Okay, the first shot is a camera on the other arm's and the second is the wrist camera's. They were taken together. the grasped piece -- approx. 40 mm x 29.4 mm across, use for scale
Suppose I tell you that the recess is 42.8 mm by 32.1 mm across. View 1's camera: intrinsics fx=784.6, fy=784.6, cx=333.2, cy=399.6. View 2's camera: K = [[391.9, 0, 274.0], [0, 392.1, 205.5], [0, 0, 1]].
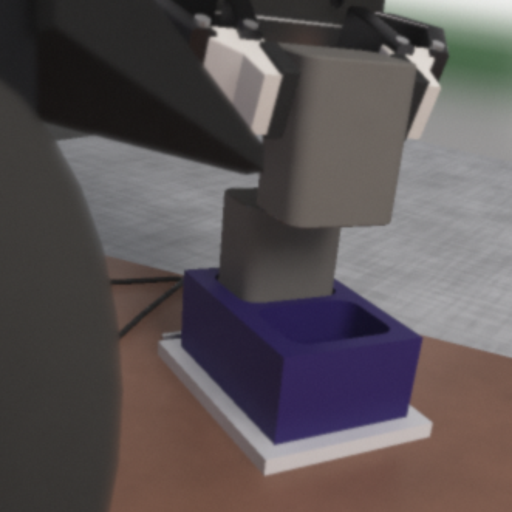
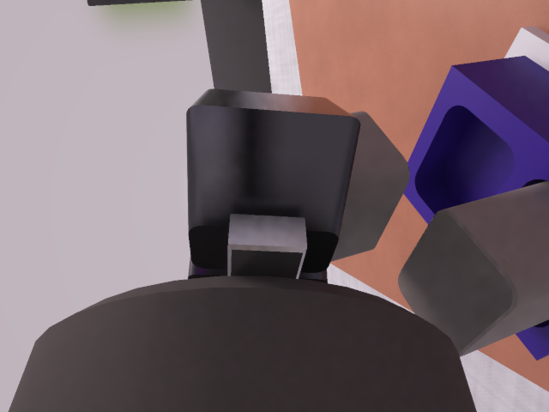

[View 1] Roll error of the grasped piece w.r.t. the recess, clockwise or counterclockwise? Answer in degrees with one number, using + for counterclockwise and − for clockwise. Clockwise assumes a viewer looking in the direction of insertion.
-2

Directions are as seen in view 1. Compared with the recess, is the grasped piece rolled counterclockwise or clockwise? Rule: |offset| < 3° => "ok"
ok

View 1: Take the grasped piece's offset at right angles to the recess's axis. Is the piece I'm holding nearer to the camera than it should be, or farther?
It's nearer than it should be.

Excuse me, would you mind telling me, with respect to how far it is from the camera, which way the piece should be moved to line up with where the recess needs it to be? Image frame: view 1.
Farther from the camera

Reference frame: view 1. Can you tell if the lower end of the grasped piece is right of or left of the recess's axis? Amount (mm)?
Left, 5.2 mm

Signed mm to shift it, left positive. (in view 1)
-5.2 mm

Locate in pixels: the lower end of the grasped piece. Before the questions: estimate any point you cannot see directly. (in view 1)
(323, 214)

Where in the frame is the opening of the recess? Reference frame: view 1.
(324, 320)

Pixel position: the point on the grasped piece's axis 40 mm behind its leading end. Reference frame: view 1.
(339, 87)

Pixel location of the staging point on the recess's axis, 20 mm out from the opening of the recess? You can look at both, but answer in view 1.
(331, 268)

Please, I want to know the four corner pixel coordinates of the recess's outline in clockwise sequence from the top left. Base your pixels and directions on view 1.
(251, 309), (349, 298), (397, 331), (295, 346)

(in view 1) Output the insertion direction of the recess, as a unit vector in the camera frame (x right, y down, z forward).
[-0.13, 0.87, 0.47]

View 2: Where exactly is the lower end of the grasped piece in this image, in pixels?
(366, 183)

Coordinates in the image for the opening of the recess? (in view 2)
(456, 174)

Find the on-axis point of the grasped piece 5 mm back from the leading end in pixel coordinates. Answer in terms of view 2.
(353, 186)

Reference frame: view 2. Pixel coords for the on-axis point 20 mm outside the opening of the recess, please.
(410, 185)

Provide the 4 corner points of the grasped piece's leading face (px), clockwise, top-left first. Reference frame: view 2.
(361, 105), (414, 170), (371, 253), (333, 192)

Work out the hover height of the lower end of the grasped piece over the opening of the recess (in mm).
39.3 mm

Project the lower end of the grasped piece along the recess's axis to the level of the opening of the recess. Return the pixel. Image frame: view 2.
(464, 161)

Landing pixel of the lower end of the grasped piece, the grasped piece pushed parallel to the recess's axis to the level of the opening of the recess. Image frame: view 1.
(309, 322)

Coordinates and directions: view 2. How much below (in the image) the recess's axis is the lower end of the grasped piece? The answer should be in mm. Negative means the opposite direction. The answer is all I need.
-3.8
